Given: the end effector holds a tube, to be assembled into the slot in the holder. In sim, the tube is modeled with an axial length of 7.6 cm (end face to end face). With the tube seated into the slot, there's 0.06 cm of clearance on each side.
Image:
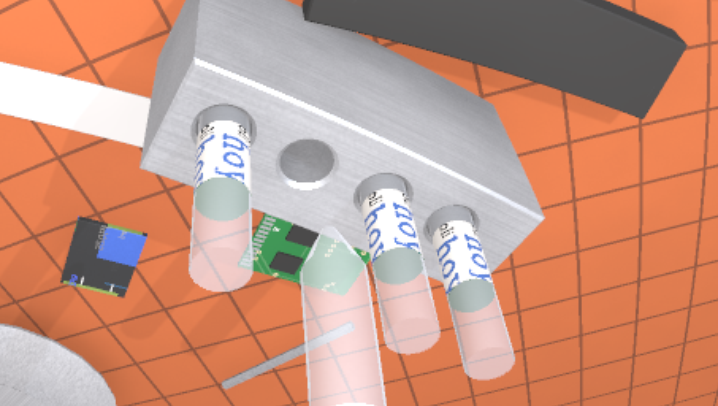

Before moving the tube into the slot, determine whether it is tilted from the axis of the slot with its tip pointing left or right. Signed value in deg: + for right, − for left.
0
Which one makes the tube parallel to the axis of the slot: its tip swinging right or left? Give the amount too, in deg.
0 degrees
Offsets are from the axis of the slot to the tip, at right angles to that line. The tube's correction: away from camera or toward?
Away from the camera.
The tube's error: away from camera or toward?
Toward the camera.
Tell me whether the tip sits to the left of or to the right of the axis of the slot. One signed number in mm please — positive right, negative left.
3
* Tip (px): [328, 231]
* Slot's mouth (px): [307, 164]
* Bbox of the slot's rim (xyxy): [279, 142, 334, 186]
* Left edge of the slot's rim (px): [280, 168]
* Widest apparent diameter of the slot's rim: 55 px
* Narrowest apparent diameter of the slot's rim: 43 px
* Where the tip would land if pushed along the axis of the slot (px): [311, 111]
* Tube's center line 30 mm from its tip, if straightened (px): [345, 371]
